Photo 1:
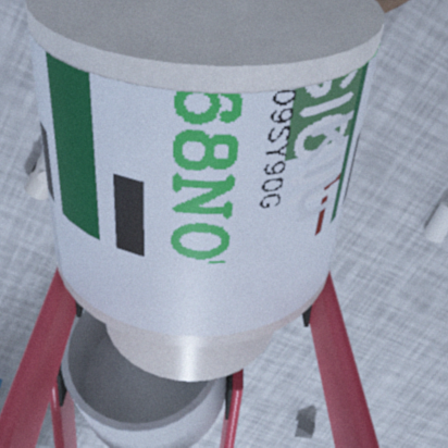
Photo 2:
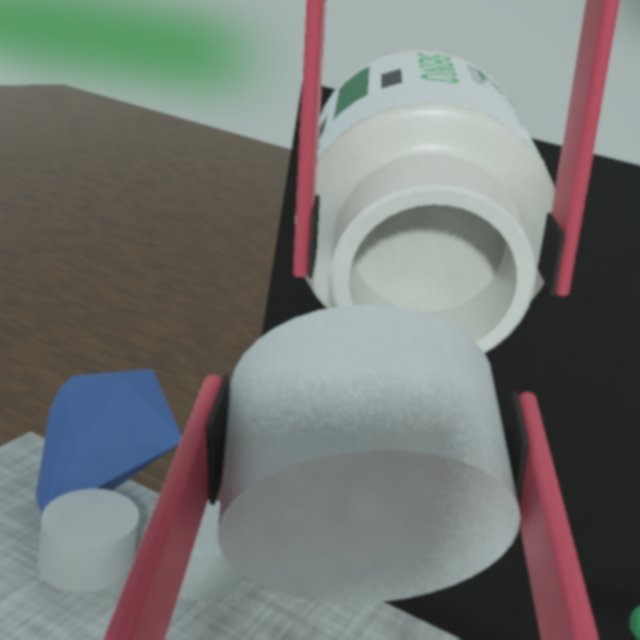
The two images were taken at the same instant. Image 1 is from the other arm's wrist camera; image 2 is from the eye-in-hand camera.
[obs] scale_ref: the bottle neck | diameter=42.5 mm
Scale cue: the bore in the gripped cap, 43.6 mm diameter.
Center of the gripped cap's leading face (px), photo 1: (143, 345)
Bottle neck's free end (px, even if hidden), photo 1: (190, 311)
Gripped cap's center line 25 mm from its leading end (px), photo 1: (153, 377)
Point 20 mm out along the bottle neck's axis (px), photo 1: (188, 363)
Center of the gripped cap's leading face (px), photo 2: (362, 393)
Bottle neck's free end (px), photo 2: (433, 282)
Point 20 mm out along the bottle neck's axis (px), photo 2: (439, 332)
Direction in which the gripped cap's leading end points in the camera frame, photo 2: [-0.07, -0.69, 0.72]
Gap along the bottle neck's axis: 25.8 mm
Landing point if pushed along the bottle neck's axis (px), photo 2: (365, 321)
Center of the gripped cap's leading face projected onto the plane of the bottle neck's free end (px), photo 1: (142, 280)
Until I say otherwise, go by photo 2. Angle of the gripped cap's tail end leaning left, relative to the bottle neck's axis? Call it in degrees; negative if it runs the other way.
-3
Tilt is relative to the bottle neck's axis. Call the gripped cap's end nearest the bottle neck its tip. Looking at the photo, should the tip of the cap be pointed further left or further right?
It should be pointed further right.
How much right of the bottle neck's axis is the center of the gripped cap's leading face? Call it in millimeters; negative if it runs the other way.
-14.5
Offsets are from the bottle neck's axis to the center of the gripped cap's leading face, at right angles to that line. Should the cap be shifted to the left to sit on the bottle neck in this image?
No
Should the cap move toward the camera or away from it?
toward
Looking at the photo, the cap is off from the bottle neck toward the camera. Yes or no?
No
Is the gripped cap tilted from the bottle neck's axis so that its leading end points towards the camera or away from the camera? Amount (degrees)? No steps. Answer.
Towards, 17 degrees
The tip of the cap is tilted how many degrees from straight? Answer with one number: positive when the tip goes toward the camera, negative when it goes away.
+17°
